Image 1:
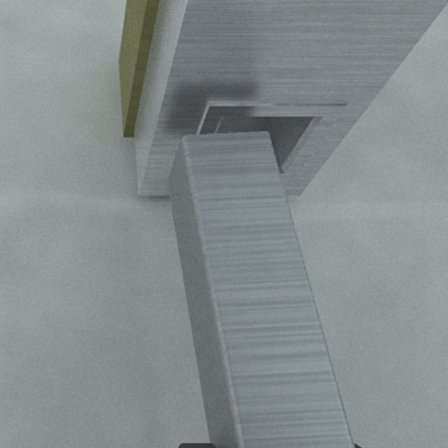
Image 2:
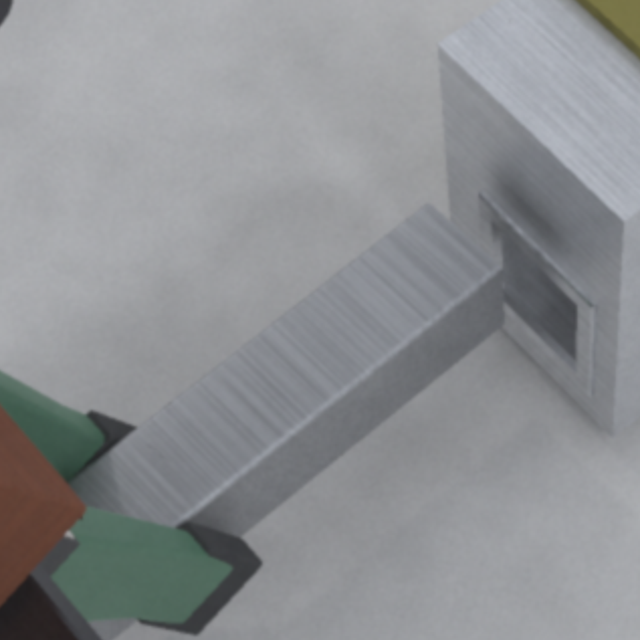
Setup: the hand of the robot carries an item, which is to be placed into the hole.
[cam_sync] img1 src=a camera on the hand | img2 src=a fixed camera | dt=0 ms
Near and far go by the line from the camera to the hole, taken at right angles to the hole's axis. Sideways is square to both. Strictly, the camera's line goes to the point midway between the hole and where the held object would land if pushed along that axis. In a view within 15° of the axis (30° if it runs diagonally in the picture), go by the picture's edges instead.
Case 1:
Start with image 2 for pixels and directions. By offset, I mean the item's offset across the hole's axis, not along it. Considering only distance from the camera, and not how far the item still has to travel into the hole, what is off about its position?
It is too far from the camera
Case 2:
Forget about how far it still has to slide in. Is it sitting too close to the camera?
No
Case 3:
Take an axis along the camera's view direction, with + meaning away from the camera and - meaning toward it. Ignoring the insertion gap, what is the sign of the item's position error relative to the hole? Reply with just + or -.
+
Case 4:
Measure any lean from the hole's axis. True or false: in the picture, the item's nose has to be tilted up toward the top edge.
False
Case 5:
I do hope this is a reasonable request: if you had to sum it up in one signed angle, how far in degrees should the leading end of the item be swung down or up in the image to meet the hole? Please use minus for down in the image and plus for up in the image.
-3°
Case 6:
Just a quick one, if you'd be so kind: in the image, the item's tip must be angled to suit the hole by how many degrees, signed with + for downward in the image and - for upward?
+3°
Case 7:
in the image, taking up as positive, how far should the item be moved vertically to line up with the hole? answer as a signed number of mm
-12.2 mm
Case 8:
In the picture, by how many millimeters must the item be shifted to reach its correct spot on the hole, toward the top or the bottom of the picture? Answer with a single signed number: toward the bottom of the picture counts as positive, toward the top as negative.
+12.2 mm
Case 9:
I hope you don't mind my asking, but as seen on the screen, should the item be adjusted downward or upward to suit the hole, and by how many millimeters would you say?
Downward, 12.2 mm
